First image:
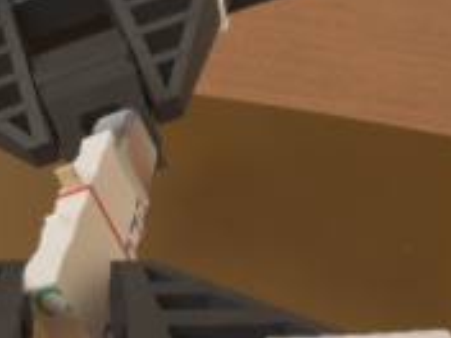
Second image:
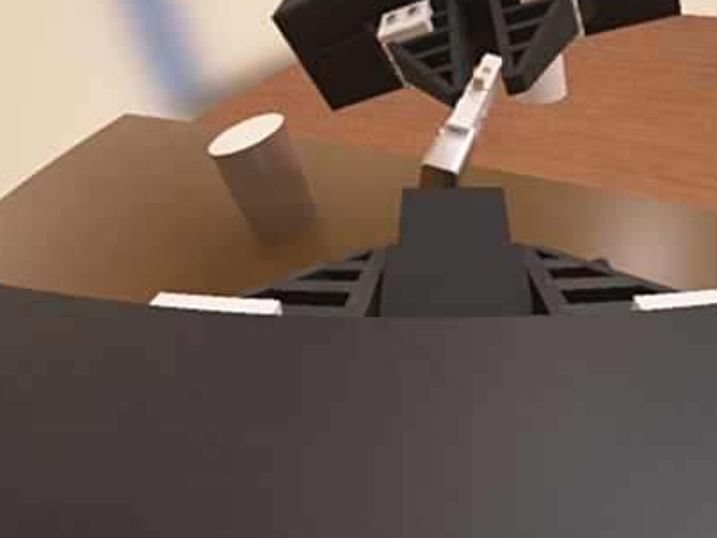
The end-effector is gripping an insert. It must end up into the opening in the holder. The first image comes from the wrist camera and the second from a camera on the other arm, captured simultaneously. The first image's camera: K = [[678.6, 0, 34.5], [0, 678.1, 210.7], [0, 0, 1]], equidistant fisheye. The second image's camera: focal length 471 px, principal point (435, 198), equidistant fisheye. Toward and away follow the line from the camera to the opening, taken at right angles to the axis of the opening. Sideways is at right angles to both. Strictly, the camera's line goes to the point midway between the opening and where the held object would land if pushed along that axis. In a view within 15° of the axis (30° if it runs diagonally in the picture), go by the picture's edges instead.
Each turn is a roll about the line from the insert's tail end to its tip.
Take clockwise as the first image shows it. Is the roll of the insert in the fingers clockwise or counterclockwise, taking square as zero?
counterclockwise
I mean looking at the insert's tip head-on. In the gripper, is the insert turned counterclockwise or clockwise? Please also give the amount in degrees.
clockwise, 28.3 degrees
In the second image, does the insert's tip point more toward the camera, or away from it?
toward
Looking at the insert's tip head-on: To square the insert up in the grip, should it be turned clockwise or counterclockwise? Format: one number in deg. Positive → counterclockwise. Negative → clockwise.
28.3
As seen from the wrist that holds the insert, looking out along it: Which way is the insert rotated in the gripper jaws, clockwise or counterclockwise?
counterclockwise
